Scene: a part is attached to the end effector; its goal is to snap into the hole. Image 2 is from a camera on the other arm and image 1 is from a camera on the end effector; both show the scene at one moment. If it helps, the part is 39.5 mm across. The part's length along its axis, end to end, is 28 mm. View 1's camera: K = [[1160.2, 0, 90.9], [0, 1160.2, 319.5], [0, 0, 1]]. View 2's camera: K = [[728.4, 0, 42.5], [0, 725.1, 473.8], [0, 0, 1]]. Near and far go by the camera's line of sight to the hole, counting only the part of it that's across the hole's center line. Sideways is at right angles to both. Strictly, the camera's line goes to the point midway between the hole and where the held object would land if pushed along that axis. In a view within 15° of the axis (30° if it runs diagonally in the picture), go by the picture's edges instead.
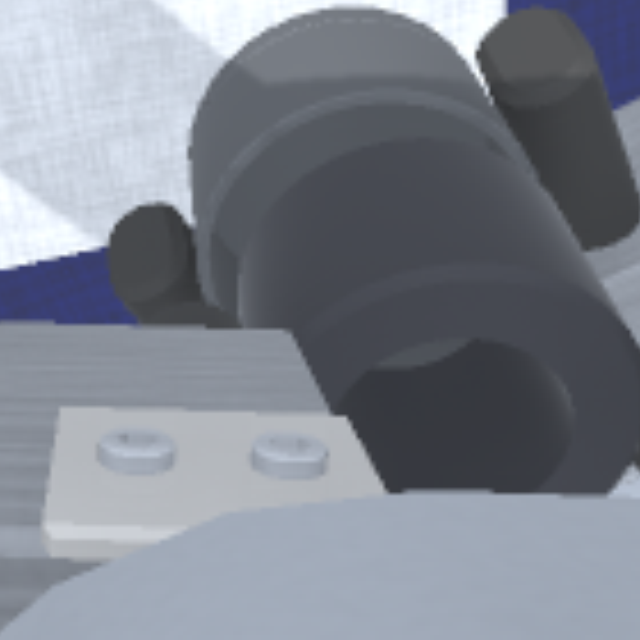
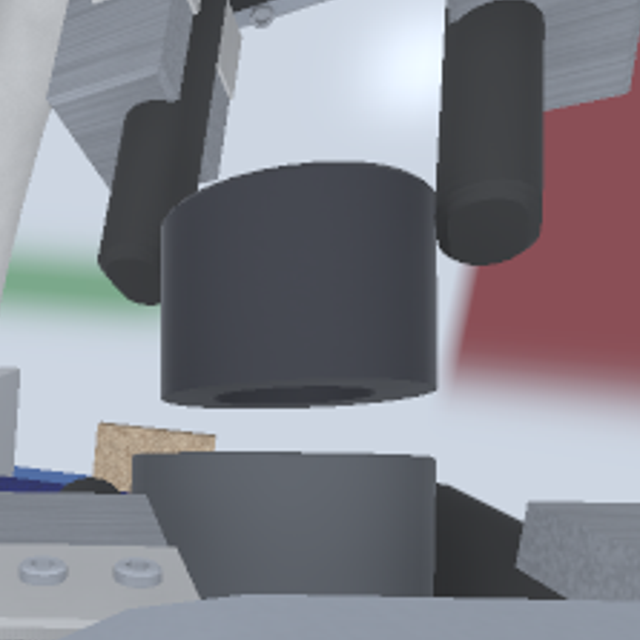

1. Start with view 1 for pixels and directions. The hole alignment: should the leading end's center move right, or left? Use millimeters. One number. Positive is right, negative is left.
-2.3
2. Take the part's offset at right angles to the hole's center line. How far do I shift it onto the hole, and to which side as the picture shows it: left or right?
2.3 mm to the left
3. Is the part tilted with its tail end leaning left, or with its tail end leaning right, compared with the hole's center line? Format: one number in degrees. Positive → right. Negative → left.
-1.2
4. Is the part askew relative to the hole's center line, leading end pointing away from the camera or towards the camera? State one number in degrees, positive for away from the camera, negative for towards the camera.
0.5
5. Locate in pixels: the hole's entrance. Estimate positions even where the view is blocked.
(369, 252)
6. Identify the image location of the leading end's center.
(401, 288)
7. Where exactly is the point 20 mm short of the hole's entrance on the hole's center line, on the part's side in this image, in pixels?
(398, 341)
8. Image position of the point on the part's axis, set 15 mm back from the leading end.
(424, 360)
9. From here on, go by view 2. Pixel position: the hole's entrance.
(274, 456)
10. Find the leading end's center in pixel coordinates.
(291, 396)
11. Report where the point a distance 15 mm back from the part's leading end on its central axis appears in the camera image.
(291, 299)
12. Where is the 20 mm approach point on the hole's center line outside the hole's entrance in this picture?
(277, 327)
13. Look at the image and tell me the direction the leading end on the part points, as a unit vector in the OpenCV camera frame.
[0.00, 1.00, -0.01]
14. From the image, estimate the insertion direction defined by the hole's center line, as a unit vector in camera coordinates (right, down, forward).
[-0.02, 1.00, 0.00]
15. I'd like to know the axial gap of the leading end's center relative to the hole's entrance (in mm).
9.3 mm
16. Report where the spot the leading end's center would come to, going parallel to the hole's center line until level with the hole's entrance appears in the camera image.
(290, 456)
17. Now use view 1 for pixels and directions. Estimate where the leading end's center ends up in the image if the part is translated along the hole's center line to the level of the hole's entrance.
(387, 249)
